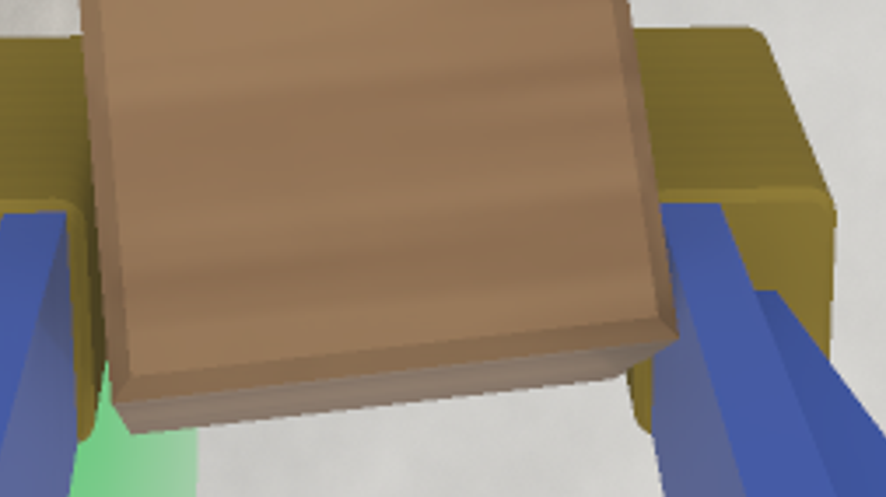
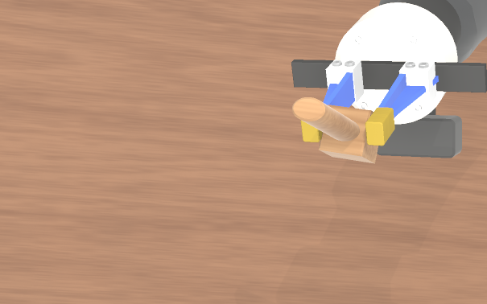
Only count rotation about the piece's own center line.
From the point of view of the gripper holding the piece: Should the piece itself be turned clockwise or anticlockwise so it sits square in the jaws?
clockwise

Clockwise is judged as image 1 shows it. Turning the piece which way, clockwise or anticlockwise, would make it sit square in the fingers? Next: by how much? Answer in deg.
6° clockwise
